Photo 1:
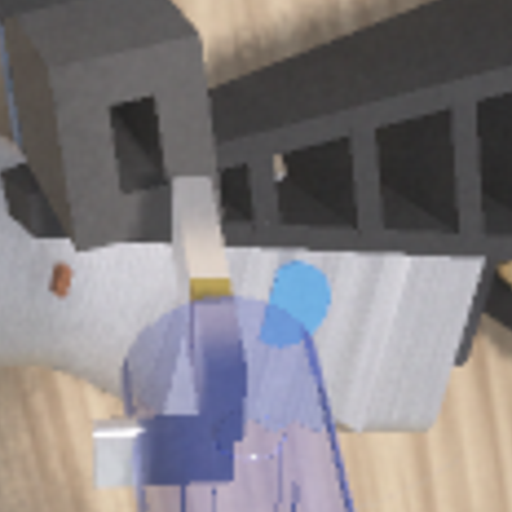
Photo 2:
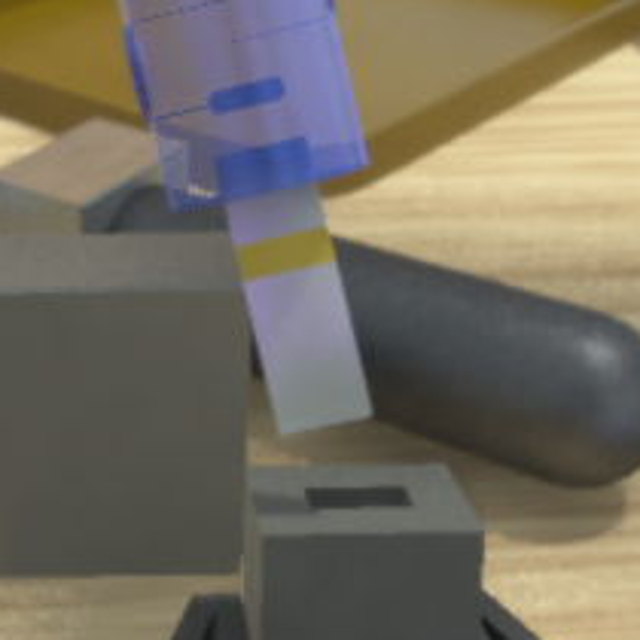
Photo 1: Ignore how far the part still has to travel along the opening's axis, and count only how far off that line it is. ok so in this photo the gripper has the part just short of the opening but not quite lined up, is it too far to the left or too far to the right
too far to the right
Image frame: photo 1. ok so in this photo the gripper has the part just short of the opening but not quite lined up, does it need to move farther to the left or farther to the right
farther to the left
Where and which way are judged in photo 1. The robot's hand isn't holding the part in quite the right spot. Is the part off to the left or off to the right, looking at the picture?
It's off to the right.
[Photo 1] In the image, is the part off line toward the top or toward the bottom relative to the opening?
Toward the bottom
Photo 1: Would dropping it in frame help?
No
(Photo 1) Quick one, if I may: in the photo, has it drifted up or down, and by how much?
Down, 2.5 mm
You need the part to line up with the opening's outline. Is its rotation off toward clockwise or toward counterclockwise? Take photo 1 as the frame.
It's off toward clockwise.
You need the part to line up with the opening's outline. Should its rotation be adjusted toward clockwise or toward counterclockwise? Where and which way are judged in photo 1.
It should be adjusted toward counterclockwise.
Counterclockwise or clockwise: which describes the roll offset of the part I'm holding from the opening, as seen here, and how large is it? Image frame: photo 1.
Clockwise, 5.1°.
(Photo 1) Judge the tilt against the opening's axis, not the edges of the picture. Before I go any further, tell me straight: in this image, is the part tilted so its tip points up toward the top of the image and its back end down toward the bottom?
Yes
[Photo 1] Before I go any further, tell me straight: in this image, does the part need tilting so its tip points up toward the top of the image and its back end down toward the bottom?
No
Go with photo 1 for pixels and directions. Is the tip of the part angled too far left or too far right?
Too far right
